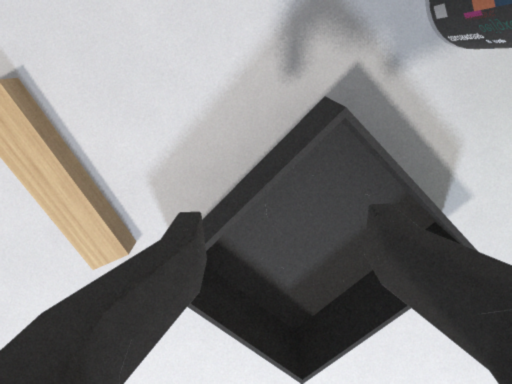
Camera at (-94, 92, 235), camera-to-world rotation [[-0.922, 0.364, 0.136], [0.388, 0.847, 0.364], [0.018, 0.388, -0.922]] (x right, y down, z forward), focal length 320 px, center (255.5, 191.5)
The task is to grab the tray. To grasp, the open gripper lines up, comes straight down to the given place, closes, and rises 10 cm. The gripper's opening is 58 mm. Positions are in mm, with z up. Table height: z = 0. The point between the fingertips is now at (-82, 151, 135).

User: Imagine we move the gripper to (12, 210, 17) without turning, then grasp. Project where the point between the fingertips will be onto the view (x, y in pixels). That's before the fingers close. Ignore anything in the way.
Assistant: (187, 258)

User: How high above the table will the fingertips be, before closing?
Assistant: 17 mm

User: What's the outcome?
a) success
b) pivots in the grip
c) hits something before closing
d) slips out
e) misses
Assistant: a
